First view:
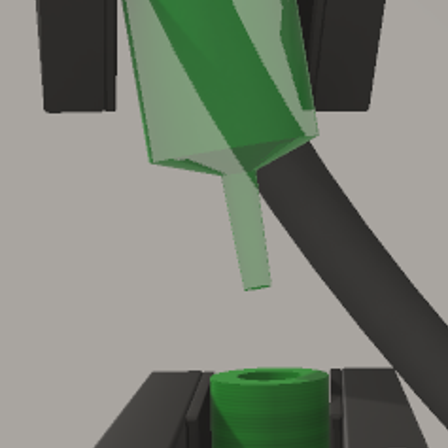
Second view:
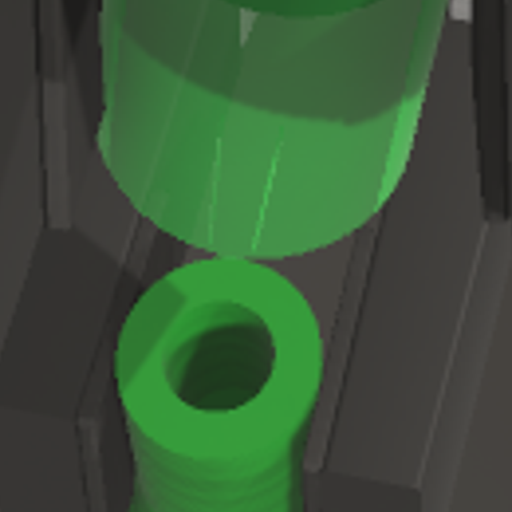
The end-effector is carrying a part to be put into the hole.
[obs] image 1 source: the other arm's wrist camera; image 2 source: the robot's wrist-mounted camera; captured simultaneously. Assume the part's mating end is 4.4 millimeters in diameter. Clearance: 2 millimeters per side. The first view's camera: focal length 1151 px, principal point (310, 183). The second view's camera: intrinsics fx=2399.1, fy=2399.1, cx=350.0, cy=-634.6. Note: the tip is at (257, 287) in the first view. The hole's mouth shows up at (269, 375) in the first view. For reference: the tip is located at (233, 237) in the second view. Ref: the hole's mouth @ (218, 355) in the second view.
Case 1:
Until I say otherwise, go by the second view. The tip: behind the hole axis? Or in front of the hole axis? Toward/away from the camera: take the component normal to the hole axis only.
Behind
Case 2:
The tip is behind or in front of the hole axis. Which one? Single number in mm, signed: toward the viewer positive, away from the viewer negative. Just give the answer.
-2.9
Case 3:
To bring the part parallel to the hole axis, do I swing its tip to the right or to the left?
Right
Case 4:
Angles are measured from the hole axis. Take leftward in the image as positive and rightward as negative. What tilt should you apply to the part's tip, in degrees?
-9°
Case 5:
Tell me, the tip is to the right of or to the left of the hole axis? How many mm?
Right, 2.3 mm
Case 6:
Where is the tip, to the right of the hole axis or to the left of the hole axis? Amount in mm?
Right, 2.3 mm
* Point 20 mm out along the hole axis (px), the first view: (266, 220)
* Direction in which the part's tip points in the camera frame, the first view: [0.17, 0.99, 0.02]
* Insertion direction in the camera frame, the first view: [0.02, 1.00, -0.02]
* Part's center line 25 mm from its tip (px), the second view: (264, 46)
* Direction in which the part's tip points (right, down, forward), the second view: [-0.11, 0.74, 0.66]
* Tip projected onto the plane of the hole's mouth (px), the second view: (243, 312)
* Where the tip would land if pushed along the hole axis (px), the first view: (259, 379)
